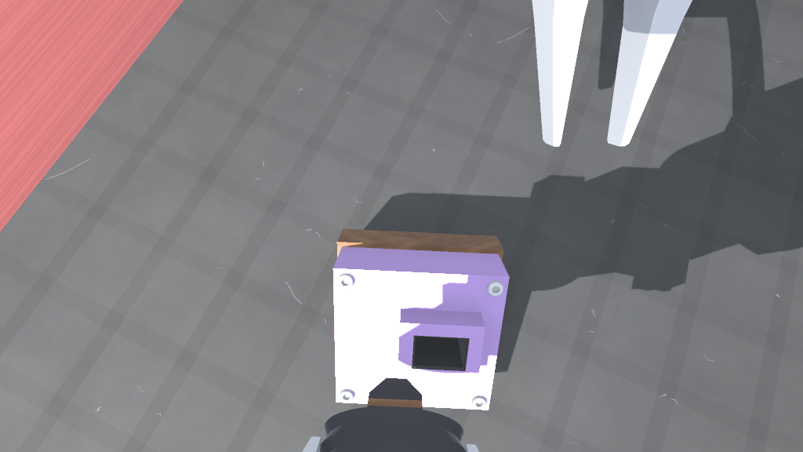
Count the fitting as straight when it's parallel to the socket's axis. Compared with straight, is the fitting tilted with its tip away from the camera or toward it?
It's tilted with its tip toward the camera.

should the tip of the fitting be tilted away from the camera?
yes

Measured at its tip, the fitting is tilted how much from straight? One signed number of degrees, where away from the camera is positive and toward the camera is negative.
-3°

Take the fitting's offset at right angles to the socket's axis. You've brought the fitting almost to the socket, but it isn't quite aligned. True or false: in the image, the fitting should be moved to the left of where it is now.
False

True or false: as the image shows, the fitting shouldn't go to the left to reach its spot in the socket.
True
